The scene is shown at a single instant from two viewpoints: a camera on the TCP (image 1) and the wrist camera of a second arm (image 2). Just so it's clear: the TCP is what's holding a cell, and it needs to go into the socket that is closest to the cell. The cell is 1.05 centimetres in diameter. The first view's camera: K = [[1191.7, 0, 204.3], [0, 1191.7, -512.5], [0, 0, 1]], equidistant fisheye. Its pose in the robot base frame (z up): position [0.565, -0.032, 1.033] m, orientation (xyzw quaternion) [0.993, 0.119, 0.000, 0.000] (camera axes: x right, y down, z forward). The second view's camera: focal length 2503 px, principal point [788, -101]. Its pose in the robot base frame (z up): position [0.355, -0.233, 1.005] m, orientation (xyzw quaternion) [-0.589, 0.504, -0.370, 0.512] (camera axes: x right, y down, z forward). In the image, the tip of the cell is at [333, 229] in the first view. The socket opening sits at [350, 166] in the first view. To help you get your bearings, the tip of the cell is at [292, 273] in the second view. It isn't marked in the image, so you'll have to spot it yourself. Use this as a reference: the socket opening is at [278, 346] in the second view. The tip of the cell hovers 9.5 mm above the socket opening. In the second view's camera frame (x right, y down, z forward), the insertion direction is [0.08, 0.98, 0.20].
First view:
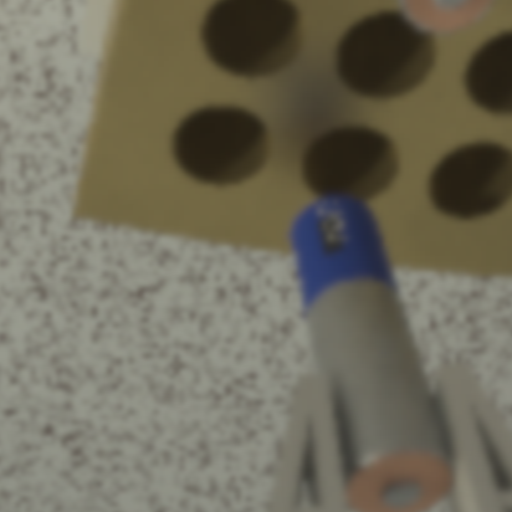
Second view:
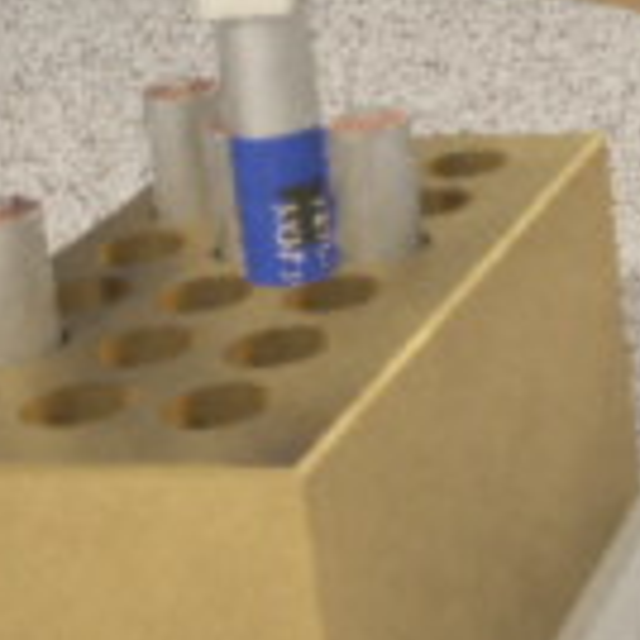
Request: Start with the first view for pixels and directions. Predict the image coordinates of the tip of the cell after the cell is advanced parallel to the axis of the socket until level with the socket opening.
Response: [326, 187]
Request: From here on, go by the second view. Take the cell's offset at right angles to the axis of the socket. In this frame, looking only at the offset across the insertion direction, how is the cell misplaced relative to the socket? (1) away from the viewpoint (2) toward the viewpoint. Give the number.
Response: 2
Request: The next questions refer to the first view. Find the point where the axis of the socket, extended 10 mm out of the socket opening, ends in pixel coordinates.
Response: [360, 209]
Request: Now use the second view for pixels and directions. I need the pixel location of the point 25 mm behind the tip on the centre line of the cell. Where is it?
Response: [265, 56]
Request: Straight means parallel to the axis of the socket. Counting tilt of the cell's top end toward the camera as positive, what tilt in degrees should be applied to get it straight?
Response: 2°
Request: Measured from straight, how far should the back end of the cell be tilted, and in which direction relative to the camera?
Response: 2°, toward the camera
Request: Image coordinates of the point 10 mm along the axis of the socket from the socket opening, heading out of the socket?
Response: [268, 262]
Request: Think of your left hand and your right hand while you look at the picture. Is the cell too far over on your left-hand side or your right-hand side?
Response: It's too far over on the right-hand side.
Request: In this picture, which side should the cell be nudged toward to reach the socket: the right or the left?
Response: It should be nudged toward the left.
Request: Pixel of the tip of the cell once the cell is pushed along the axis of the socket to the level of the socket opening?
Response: [303, 353]
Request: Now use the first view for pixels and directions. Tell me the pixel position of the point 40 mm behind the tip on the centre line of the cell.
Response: [392, 459]
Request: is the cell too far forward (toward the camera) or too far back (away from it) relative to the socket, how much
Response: too far back, 3 mm
